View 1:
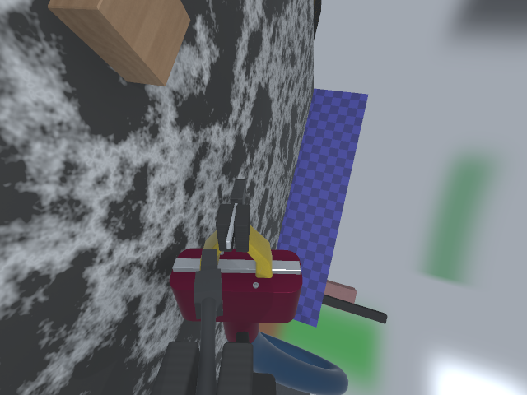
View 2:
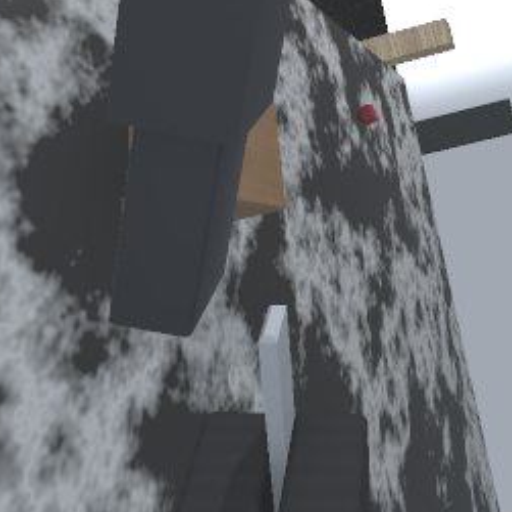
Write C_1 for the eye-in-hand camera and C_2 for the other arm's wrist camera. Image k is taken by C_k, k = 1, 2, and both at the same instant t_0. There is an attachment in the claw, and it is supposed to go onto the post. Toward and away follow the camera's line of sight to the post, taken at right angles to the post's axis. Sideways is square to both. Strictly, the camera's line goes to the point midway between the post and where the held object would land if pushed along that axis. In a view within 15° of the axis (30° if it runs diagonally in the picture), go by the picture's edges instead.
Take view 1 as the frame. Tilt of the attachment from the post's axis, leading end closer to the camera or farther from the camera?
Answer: Farther
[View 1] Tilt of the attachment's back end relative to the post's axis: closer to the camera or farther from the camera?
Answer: Closer
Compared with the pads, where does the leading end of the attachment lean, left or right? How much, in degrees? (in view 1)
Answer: Left, 12°
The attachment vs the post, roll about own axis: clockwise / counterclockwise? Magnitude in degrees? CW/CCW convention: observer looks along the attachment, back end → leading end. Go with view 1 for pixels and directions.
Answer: 0°
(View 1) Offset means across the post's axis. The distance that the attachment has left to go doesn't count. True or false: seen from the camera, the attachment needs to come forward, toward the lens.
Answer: True
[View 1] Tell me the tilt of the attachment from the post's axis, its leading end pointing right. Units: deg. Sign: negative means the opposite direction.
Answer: -9
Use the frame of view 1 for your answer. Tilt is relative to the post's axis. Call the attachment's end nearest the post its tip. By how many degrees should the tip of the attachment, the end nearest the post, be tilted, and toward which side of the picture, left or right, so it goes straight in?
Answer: 9° to the right
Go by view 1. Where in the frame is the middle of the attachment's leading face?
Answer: [210, 257]
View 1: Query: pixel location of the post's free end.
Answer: [228, 245]
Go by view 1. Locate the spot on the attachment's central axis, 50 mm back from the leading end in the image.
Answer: [208, 328]
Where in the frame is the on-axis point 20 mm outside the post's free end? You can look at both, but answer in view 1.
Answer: [222, 269]
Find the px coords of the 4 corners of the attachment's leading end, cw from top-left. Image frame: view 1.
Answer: [201, 249], [216, 247], [217, 265], [203, 266]
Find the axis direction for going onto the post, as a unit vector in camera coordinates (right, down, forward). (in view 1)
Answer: [0.01, -0.48, 0.88]
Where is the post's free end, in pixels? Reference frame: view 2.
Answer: [272, 319]
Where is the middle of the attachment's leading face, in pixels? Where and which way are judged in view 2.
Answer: [171, 296]
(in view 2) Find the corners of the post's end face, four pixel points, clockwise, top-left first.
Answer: [272, 304], [281, 304], [272, 335], [263, 335]
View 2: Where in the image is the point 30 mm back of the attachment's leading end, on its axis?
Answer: [210, 39]
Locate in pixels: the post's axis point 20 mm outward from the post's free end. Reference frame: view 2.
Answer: [260, 177]
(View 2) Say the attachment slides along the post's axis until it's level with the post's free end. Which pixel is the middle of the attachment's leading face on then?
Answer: [178, 343]
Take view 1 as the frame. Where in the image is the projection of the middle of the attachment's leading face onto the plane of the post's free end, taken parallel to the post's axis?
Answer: [212, 249]
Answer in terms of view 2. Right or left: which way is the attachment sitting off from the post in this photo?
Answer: left
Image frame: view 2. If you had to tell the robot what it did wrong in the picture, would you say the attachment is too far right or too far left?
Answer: I'd say it's too far left.
